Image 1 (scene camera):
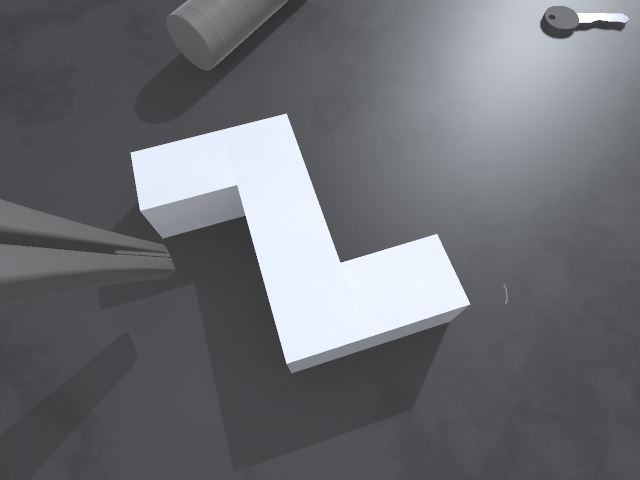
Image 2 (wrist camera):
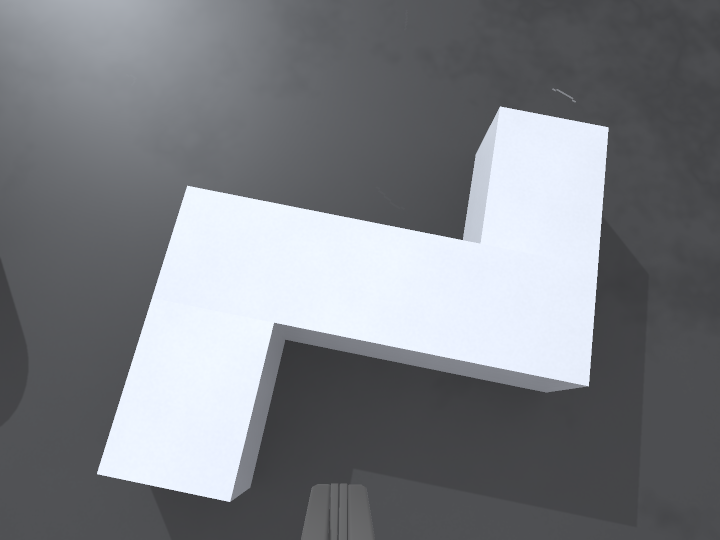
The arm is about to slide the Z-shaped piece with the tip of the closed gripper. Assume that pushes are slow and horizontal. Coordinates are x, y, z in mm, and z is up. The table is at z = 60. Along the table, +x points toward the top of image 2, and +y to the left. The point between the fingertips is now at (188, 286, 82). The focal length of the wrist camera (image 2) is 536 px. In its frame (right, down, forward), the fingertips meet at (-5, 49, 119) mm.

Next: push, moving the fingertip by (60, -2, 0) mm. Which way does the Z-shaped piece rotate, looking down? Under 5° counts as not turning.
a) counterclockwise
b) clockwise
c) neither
b

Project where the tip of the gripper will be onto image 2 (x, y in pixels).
(351, 238)

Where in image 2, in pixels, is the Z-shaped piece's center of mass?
(376, 294)

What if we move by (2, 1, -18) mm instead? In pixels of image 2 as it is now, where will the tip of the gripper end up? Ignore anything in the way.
(335, 474)
